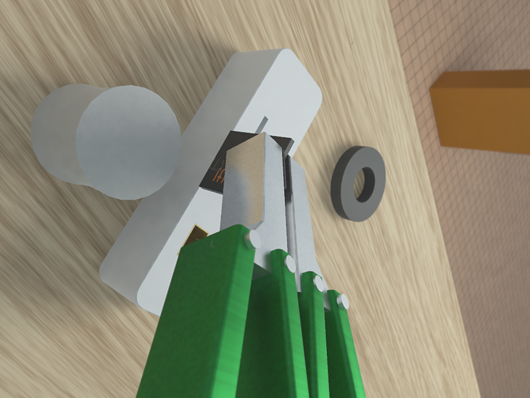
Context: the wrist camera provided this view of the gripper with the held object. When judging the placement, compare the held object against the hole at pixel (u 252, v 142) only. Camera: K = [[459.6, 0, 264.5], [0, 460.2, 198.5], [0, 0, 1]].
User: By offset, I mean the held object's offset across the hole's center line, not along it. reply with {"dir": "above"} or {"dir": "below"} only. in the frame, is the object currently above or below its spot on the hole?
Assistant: {"dir": "below"}
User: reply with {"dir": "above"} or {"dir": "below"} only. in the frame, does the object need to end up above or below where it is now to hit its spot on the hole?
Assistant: {"dir": "above"}
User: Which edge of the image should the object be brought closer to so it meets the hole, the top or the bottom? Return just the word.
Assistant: top
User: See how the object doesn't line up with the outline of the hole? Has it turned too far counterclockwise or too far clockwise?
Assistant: counterclockwise
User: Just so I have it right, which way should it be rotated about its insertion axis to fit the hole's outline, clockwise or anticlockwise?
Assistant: Clockwise
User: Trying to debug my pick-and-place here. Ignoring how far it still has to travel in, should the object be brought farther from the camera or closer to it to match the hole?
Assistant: Farther
